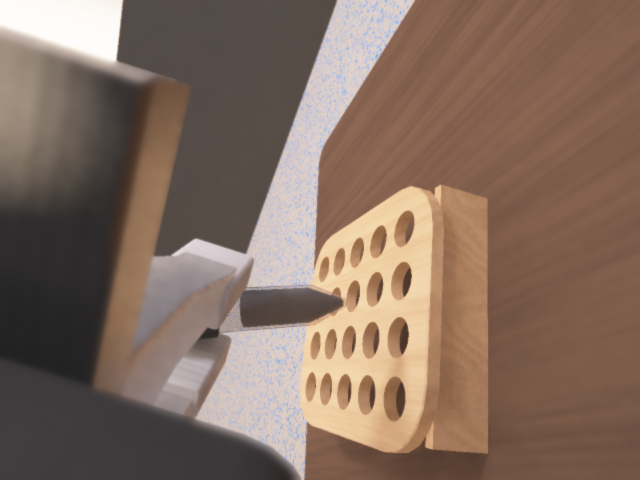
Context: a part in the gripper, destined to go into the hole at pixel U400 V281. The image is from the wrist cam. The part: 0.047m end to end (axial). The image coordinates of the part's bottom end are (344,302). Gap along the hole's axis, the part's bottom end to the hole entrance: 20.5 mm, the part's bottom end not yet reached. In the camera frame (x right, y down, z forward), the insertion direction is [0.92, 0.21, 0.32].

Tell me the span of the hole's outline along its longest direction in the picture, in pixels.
39
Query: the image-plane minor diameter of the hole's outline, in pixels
20
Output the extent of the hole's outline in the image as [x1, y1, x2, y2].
[390, 261, 411, 300]
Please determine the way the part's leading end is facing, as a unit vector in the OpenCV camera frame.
[0.93, 0.00, 0.38]
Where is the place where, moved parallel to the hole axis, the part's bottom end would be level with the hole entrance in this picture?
(413,315)
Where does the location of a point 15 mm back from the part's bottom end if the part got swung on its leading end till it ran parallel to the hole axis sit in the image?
(289,292)
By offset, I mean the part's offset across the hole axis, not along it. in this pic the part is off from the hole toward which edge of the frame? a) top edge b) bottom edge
b
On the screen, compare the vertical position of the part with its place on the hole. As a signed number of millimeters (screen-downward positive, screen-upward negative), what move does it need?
-8.8 mm
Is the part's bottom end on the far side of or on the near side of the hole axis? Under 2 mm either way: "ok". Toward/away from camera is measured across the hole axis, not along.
near side
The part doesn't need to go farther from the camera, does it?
Yes, it does.
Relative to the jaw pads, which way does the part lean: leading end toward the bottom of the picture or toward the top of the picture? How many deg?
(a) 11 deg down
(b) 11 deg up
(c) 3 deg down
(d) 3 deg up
b
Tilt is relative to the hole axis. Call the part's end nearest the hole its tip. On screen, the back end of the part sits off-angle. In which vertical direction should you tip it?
Up
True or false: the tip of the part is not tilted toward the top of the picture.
False
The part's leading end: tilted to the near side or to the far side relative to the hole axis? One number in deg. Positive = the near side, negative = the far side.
-3
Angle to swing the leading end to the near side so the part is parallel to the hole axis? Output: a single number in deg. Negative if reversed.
3
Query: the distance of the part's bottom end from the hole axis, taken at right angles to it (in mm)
13.2
